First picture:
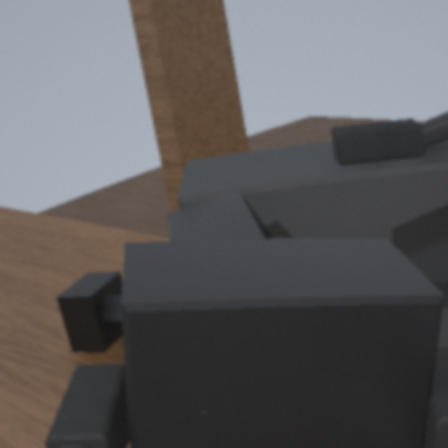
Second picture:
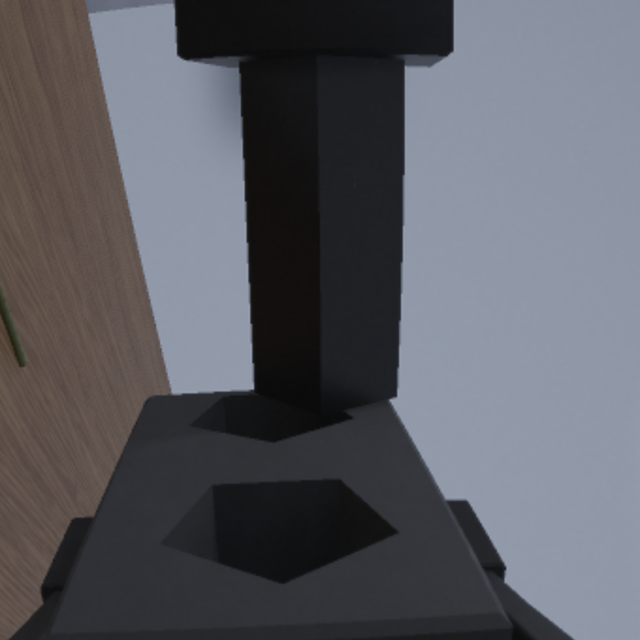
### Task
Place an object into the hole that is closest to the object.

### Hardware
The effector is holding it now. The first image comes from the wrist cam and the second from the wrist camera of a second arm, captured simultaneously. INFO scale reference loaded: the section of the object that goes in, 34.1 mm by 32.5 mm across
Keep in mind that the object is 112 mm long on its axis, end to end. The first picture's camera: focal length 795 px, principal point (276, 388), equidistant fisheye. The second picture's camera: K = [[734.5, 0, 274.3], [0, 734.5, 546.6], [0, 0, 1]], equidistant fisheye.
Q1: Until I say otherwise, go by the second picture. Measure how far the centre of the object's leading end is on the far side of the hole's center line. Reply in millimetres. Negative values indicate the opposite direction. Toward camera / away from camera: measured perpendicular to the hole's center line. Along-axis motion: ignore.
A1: +12.5

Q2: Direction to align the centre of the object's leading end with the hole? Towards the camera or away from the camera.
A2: towards

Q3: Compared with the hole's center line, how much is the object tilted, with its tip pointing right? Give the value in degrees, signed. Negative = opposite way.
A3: -1

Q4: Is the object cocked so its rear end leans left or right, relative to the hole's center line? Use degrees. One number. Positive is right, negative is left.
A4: +1

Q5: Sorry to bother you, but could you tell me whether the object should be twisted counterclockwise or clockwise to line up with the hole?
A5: Counterclockwise

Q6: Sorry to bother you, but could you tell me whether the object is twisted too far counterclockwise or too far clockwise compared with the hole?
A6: Clockwise

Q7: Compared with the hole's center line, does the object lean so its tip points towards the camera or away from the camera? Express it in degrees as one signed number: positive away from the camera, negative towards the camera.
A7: +6

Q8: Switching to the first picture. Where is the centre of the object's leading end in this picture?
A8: (218, 247)

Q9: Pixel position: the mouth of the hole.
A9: (264, 282)

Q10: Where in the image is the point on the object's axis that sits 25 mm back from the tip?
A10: (227, 274)

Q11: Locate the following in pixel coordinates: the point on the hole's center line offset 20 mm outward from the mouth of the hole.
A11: (267, 307)

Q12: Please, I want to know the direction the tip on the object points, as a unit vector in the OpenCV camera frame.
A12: [-0.16, -0.45, 0.88]

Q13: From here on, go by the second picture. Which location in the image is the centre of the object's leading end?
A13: (326, 385)

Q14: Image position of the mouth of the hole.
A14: (271, 413)

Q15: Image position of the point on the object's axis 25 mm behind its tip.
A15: (326, 286)

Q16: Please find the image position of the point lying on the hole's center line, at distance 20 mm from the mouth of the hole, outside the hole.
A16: (267, 328)

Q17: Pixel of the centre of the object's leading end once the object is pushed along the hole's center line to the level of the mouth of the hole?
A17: (327, 396)

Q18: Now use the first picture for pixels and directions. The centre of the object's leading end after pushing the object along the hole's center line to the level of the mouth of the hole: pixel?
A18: (218, 244)

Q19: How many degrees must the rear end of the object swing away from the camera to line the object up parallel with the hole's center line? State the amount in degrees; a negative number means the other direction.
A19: +1

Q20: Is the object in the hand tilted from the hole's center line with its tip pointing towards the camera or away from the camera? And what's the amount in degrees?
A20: 1° away

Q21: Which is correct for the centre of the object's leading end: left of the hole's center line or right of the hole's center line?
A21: left

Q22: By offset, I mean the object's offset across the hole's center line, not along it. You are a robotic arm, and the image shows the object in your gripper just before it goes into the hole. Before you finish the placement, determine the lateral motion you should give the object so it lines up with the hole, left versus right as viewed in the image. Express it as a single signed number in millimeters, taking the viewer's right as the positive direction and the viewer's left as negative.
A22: +13.2 mm
